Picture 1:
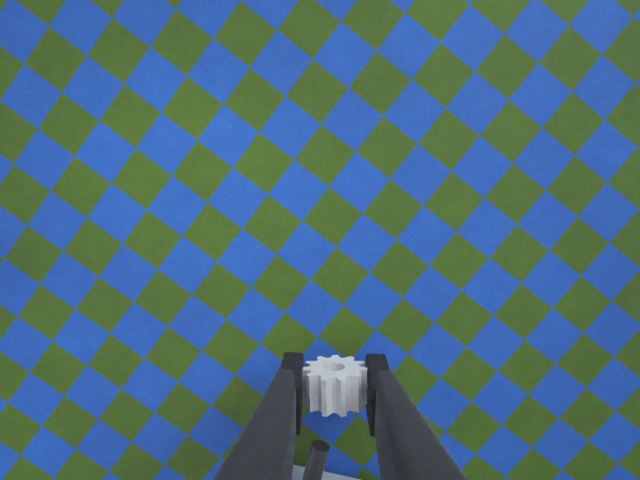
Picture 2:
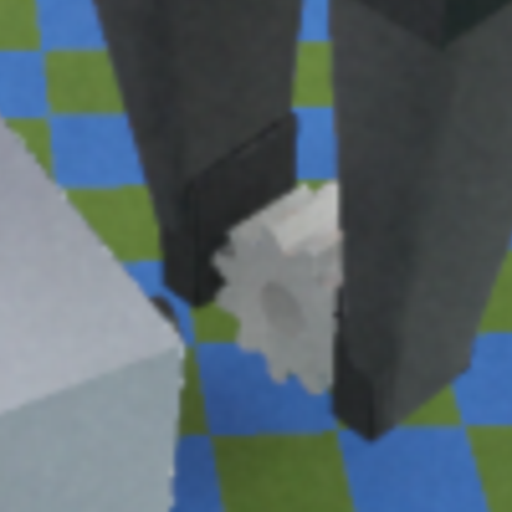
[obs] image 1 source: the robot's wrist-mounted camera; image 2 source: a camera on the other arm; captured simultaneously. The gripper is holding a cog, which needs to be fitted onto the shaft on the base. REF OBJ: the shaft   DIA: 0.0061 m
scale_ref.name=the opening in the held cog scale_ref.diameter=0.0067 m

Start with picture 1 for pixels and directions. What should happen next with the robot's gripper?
Tilt the cog's tail end 15 deg to the right, pivoting on its leading end. Move the cog 1.0 mm to the left and 3.7 mm nearer to the camera. Then slide it straight on.
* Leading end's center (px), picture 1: (335, 400)
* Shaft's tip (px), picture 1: (320, 445)
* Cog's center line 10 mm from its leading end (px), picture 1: (334, 371)
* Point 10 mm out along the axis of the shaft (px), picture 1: (327, 417)
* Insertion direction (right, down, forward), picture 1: [-0.23, 0.96, 0.13]
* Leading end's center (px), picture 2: (281, 310)
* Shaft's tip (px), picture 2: (167, 320)
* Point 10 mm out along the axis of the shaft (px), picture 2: (245, 291)
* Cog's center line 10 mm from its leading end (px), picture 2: (341, 271)
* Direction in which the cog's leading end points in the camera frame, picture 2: [-0.75, 0.45, -0.49]
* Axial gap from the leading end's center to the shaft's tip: 14.1 mm
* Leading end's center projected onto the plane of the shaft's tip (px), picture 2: (172, 352)
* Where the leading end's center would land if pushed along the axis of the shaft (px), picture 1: (324, 440)
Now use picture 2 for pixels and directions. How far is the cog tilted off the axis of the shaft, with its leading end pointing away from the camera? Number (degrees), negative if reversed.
-11
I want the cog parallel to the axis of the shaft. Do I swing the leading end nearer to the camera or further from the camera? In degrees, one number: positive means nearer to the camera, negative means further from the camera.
-11
